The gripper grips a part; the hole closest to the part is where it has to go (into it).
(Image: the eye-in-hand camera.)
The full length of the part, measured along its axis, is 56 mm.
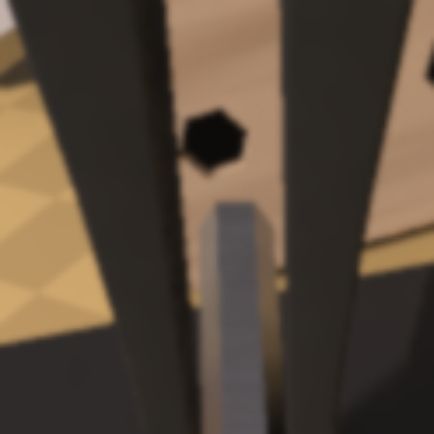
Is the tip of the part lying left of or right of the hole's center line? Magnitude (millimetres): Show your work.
Tip at (236, 227), hole at (214, 143)
Gap along the axis ≈ 26.7 mm
Pushed straight in, it lands at (236, 117)
Its miss has a component of 22.0 px right
Scale that way ≈ 8.16 px/mm
Offset = 22.0 / 8.16 = 2.7 mm
Answer: Right, 2.7 mm

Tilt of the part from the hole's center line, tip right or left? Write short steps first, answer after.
Tip at (236, 227)
20 mm back along its center line: (242, 364)
If it were straight, that would be at (236, 330)
The difference has a component of 6.8 px right
At about 10.04 px/mm, that's 6.8 / 10.04 = 0.7 mm
Its rear end leans asin(0.7 / 20) = 2° that way, so its tip points left
Answer: Left

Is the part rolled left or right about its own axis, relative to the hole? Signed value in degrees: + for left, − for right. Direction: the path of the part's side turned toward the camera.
-17

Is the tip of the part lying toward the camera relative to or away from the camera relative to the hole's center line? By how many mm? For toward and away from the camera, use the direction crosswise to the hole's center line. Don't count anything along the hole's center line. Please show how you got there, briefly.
Tip at (236, 227), hole at (214, 143)
Gap along the axis ≈ 26.7 mm
Pushed straight in, it lands at (236, 117)
Its miss has a component of 28.0 px toward the camera
Scale that way ≈ 7.94 px/mm
Offset = 28.0 / 7.94 = 3.5 mm
Answer: Toward, 3.5 mm

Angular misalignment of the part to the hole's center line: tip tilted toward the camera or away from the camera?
Toward

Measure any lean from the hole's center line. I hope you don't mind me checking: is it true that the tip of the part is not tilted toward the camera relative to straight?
No

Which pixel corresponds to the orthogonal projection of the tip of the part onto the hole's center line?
(211, 255)

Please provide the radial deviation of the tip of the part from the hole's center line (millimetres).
4.4 mm
